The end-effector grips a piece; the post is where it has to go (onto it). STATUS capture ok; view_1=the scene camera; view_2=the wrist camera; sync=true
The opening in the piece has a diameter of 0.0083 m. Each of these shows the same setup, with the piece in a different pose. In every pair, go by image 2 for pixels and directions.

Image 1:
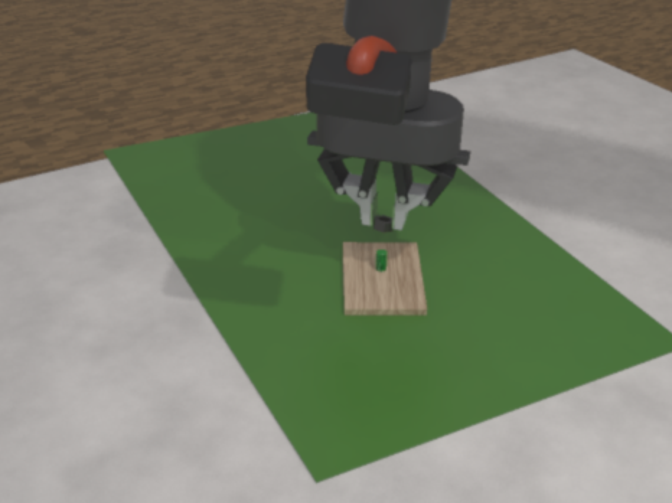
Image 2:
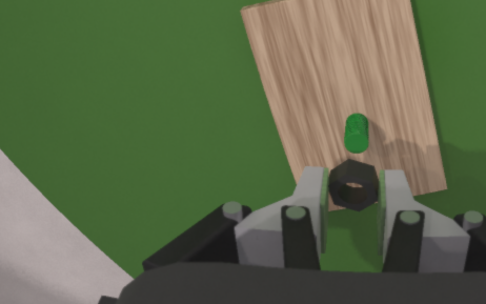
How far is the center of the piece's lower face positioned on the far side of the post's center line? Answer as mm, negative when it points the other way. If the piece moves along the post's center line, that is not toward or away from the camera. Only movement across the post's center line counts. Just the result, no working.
0

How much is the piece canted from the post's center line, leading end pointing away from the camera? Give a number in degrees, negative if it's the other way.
-9
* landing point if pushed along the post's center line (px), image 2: x=356, y=144
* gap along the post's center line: 19 mm

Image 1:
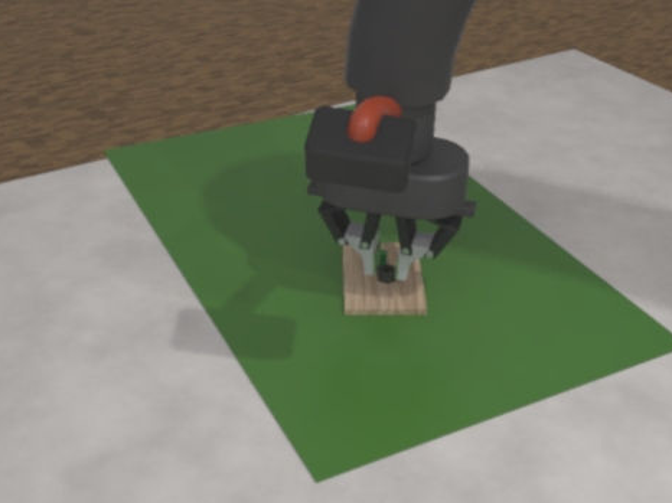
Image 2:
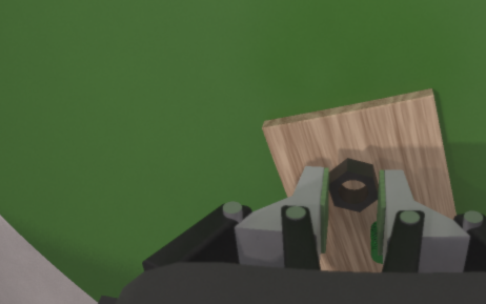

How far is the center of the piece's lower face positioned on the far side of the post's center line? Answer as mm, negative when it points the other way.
-32

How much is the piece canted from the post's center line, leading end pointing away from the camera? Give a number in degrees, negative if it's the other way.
0
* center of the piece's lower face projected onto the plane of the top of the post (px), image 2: x=353, y=176
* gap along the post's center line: 1 mm
